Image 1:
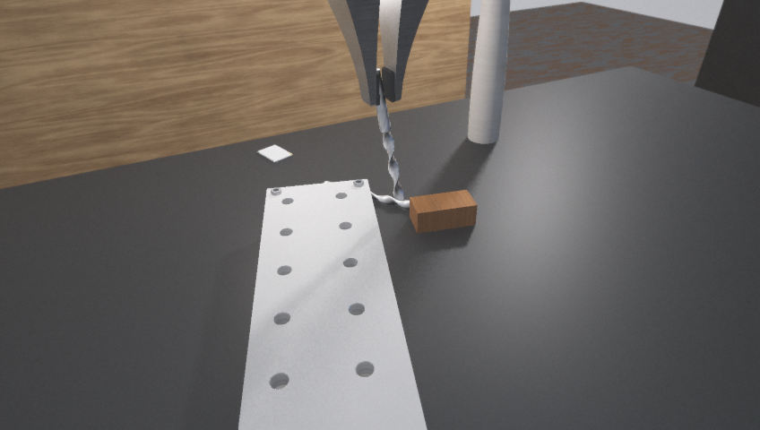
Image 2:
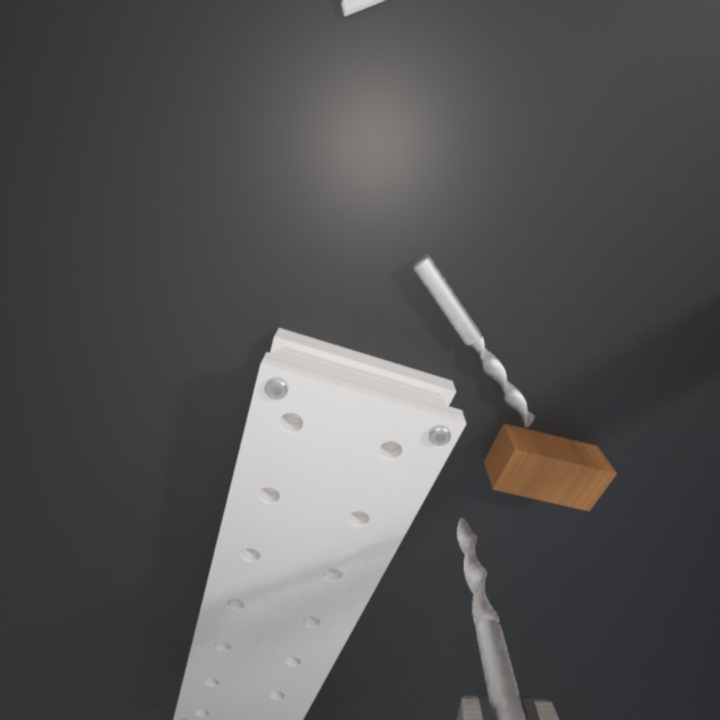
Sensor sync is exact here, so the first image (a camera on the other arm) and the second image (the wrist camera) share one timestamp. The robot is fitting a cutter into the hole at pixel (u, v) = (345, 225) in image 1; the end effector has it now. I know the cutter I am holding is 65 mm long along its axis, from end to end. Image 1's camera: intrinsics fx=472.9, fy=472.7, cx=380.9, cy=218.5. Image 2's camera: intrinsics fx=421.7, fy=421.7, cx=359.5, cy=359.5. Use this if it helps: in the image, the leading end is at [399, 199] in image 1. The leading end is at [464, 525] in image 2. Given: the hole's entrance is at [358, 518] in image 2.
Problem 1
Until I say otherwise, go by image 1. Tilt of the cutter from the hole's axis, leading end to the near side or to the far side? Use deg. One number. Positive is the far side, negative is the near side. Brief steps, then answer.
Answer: If it were straight, the cutter would be seen about 58° from end-on
It's seen about 69° from end-on
Its back end leans 69 - 58 = 11° to the far side, so its leading end points to the near side
=> -11

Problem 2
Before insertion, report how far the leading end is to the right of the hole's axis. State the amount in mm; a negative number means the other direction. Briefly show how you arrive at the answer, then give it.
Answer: Leading end at [399, 199], hole at [345, 225]
Gap along the axis ≈ 4.1 mm
Pushed straight in, it lands at [399, 205]
Its miss has a component of 55.3 px right
Scale that way ≈ 1.98 px/mm
Offset = 55.3 / 1.98 = 27.9 mm
=> 27.9

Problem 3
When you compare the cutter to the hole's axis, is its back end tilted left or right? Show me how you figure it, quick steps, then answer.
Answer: Leading end at [399, 199]
30 mm back along its center line: [388, 143]
If it were straight, that would be at [398, 146]
The difference has a component of 9.6 px left
At about 2.06 px/mm, that's 9.6 / 2.06 = 4.7 mm
Its back end leans asin(4.7 / 30) = 9° that way, so its leading end points right
=> Left

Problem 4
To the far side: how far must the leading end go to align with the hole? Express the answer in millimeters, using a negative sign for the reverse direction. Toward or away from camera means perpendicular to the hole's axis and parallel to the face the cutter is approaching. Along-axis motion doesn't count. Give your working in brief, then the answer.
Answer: Image 1: leading end at [399, 199], hole at [345, 225]
Image 2: leading end at [464, 525], hole at [358, 518]
Let g be the gap along the axis, d the offset away from image 1's camera, and s the offset to the right in image 1
s ≈ 27.9 mm
In image 1 it looks 10.9 mm out along the axis: 0.82 g + 0.57 d - 0.04 s = 10.9
In image 2 it looks 0.4 mm out along the axis: 0.75 g - 0.62 d + 0.25 s = 0.4
Solving: g = 4.0 mm, d = 15.4 mm
=> -15.4
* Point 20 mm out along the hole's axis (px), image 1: [342, 190]
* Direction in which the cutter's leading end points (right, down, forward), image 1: [0.20, 0.90, 0.39]
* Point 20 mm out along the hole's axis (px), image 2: [356, 577]
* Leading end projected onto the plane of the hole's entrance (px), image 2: [462, 514]
